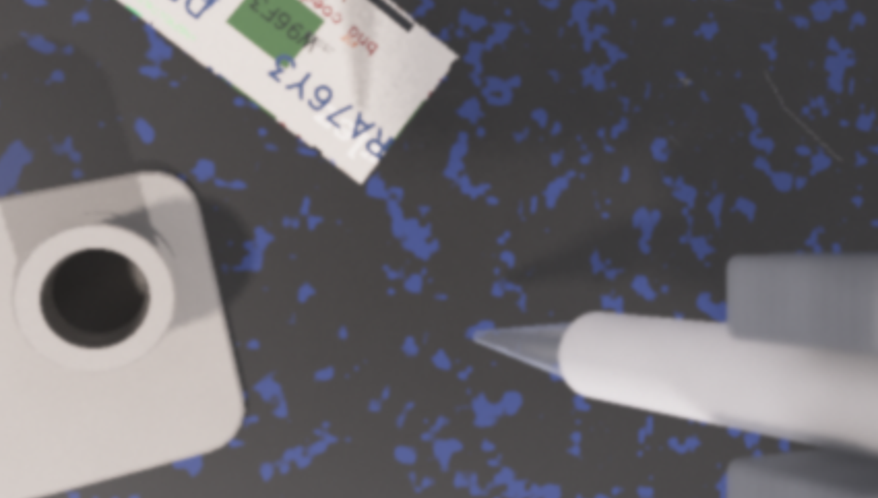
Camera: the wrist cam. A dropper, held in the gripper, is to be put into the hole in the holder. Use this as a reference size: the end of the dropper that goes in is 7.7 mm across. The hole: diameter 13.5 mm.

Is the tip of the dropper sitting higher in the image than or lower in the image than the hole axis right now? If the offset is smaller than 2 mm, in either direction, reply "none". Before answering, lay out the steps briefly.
Tip at x=478, y=336, hole at x=95, y=298
Gap along the axis ≈ 10.2 mm
Pushed straight in, it lands at x=459, y=331
Its miss has a component of 41.0 px down in the image
Scale that way ≈ 7.14 px/mm
Offset = 41.0 / 7.14 = 5.7 mm
Final answer: lower

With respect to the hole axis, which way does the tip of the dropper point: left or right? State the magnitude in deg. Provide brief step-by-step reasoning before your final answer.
Tip at x=478, y=336
50 mm back along its center line: x=668, y=365
If it were straight, that would be at x=605, y=369
The difference has a component of 65.2 px right
At about 8.83 px/mm, that's 65.2 / 8.83 = 7.4 mm
Its back end leans asin(7.4 / 50) = 9° that way, so its tip points left
Final answer: left, 9°
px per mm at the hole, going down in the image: 7.6
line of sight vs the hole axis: 2°
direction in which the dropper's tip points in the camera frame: [-0.52, 0.00, 0.85]
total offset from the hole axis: 49.5 mm
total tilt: 8°
